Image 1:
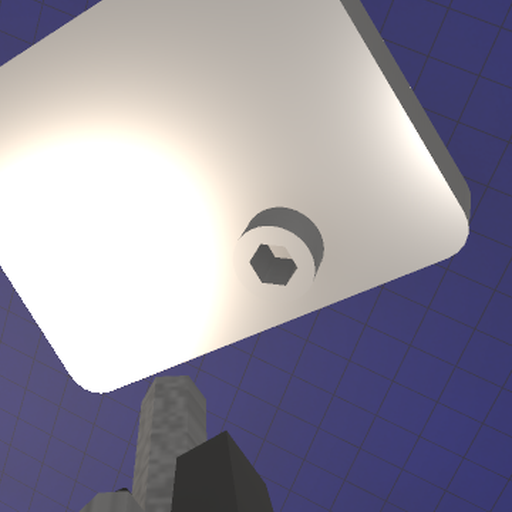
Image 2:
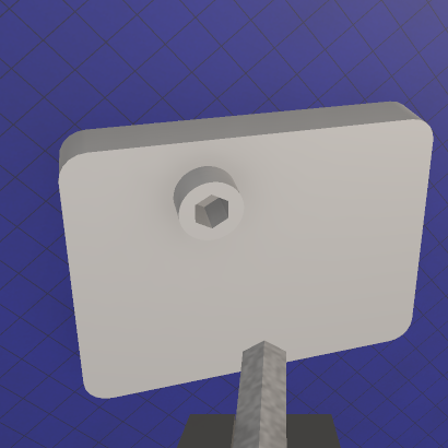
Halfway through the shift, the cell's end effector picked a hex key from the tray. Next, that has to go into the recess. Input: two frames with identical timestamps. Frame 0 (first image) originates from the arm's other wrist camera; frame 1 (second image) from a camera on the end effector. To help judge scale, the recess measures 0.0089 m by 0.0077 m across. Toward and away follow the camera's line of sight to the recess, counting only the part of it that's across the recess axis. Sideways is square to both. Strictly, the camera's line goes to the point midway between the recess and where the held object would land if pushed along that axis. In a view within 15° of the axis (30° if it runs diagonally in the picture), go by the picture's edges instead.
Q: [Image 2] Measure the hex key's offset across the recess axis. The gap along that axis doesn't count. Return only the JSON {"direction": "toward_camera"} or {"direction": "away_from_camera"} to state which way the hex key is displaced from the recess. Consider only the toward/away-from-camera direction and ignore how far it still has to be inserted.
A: {"direction": "away_from_camera"}
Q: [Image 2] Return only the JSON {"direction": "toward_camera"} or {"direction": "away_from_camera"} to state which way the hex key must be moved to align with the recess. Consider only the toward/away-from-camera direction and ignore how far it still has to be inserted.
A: {"direction": "toward_camera"}
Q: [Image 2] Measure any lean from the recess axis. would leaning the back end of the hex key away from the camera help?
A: yes
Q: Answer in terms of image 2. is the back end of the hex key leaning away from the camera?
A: no
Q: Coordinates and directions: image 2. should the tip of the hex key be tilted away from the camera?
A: no
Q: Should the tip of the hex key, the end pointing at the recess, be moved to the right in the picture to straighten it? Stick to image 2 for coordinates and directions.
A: No
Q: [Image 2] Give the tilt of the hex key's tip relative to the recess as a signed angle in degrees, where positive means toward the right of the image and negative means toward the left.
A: +14°
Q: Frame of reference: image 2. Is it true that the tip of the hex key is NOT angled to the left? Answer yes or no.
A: yes
